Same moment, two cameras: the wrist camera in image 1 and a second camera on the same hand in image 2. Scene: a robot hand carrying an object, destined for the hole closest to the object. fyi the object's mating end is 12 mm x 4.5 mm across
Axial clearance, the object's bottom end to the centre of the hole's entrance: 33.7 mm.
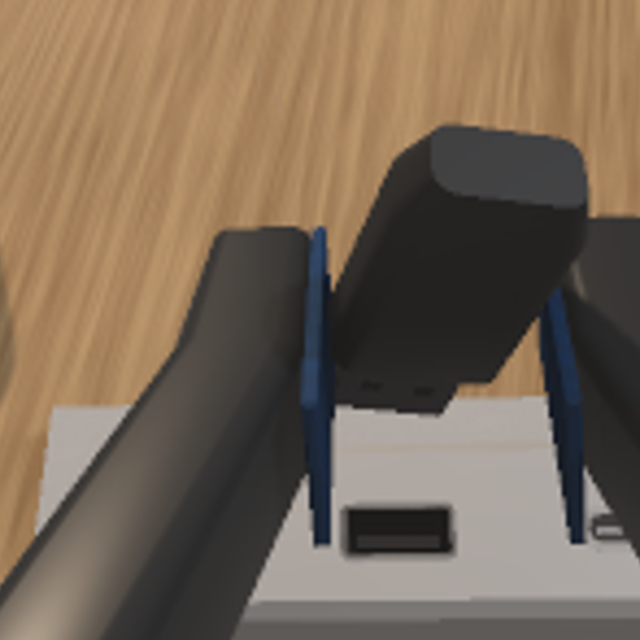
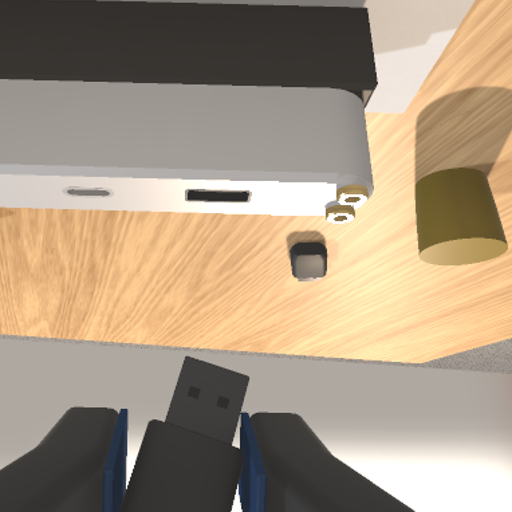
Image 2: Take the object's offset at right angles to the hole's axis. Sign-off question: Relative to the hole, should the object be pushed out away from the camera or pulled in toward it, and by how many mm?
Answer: In toward the camera, 1.5 mm
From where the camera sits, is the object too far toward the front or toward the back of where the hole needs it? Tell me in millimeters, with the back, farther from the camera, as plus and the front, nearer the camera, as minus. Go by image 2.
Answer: +1.5 mm
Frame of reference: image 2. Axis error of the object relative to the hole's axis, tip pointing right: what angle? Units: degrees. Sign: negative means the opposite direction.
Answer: 16
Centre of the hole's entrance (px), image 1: (397, 531)
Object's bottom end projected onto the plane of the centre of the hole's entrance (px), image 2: (217, 199)
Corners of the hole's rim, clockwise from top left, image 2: (188, 190), (249, 191), (247, 201), (187, 200)
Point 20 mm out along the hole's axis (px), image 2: (218, 292)
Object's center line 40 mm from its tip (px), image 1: (494, 192)
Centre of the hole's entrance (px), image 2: (218, 196)
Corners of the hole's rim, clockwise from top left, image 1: (345, 509), (449, 508), (452, 553), (345, 554)
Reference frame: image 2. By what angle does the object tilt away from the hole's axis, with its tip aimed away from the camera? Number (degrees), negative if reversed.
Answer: 2
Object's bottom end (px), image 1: (383, 389)
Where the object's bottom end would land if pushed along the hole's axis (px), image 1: (398, 517)
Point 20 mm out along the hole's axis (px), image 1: (389, 460)
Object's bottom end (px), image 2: (216, 367)
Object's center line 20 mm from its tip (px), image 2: (183, 484)
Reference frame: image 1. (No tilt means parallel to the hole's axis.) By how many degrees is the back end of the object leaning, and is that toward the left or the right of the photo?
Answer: 16°, toward the right.
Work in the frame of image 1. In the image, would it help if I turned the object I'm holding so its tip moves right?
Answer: Yes
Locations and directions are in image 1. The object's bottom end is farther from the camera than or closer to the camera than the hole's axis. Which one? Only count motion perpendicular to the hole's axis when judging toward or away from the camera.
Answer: Farther
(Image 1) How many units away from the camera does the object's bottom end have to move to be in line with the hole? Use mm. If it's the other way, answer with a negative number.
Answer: -1.5
